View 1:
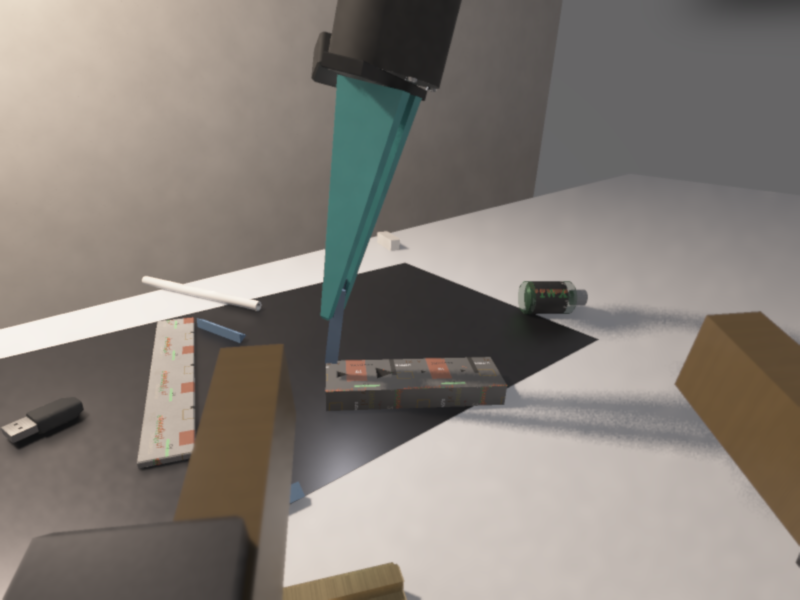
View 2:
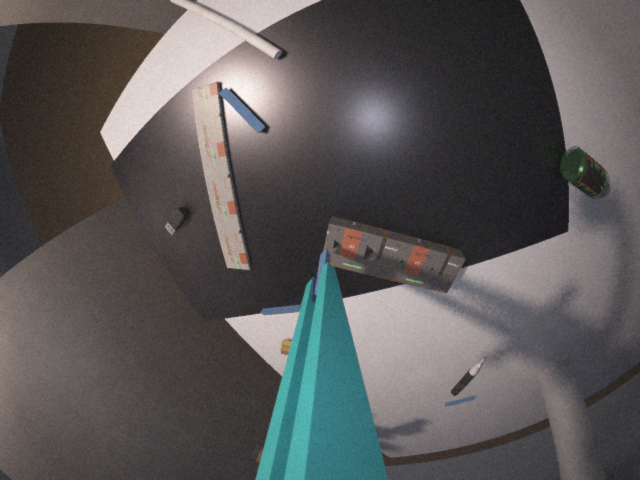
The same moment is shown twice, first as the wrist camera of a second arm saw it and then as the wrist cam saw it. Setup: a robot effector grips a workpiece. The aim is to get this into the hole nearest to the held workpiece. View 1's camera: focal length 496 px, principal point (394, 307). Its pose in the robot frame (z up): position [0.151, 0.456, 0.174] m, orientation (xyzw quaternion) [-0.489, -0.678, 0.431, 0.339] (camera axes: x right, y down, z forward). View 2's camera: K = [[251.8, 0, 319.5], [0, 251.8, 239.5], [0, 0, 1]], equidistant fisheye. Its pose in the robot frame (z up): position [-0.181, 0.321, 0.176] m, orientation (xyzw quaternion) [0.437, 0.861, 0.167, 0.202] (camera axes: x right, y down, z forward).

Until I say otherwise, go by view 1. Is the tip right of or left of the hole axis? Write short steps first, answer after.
Tip at (330, 362), hole at (341, 373)
Gap along the axis ≈ 9.9 mm
Pushed straight in, it lands at (331, 376)
Its miss has a component of 10.0 px left
Scale that way ≈ 1.65 px/mm
Offset = 10.0 / 1.65 = 6.1 mm
Answer: left

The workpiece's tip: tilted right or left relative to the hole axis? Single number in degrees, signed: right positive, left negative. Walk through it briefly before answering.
Tip at (330, 362)
30 mm back along its center line: (336, 315)
If it were straight, that would be at (330, 316)
The difference has a component of 6.0 px right
At about 1.74 px/mm, that's 6.0 / 1.74 = 3.4 mm
Its tail end leans asin(3.4 / 30) = 7° that way, so its tip points left
Answer: -7

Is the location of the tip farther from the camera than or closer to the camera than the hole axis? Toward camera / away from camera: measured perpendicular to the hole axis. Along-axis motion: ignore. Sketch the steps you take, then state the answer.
View 1: tip at (330, 362), hole at (341, 373)
View 2: tip at (326, 252), hole at (336, 245)
Let g be the gap along the axis, d the offset away from view 1's camera, and s the offset to the right in view 1
s ≈ -6.1 mm
In view 1 it looks 7.1 mm out along the axis: 0.86 g + 0.52 d + 0.01 s = 7.1
In view 2 it looks 7.3 mm out along the axis: 0.5 g - 0.86 d - 0.04 s = 7.3
Solving: g = 9.8 mm, d = -2.5 mm
Answer: closer

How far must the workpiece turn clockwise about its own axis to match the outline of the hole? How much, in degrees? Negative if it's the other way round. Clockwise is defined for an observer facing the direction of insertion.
-27

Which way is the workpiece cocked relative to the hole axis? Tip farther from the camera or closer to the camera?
closer

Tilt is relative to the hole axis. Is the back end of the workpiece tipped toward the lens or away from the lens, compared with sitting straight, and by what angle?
Away from the lens, 3°
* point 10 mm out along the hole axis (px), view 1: (340, 359)
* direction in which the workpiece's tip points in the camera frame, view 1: [-0.15, 0.93, 0.33]
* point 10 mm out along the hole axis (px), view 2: (334, 252)
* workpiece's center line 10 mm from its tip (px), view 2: (325, 259)
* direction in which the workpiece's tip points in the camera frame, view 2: [0.08, -0.44, 0.89]
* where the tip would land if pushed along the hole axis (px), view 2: (328, 246)

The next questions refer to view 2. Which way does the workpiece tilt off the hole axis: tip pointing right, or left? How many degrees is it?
6° left

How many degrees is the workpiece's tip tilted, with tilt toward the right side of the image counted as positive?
-6°

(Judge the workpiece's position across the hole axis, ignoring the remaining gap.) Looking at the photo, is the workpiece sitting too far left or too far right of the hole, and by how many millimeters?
Too far left, 5.9 mm

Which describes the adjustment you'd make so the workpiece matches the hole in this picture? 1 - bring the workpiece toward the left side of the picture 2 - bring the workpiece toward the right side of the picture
2
